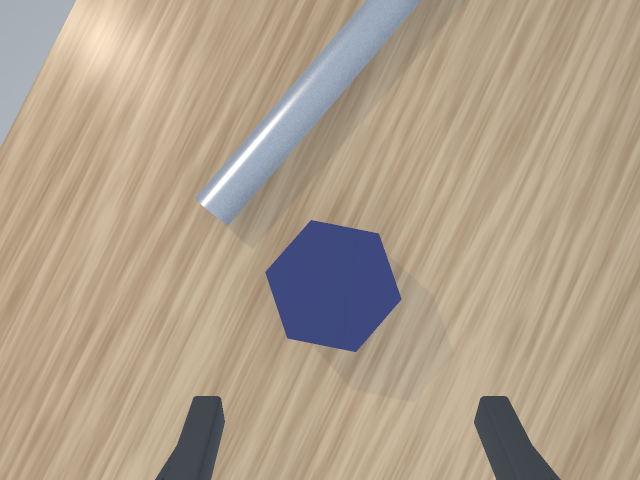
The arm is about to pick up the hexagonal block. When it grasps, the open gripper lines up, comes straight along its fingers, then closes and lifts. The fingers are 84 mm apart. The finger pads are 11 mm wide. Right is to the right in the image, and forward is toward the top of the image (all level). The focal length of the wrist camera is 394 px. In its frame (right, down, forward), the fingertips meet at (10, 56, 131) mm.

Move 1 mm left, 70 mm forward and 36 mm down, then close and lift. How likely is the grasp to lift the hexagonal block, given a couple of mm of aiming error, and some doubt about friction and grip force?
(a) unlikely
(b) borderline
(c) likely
a
